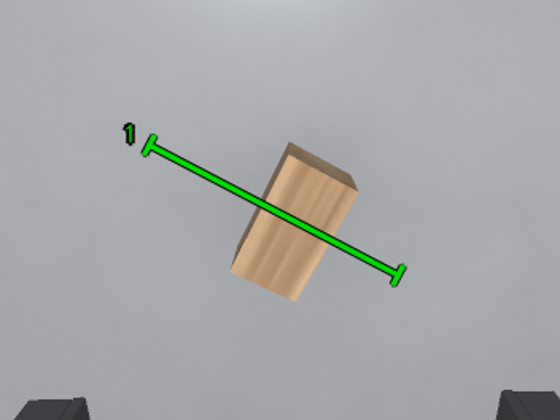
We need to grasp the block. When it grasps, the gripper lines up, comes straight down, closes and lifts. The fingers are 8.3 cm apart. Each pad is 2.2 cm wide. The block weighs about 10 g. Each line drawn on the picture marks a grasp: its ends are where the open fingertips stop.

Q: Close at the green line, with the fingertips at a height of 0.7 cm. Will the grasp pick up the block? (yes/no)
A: yes
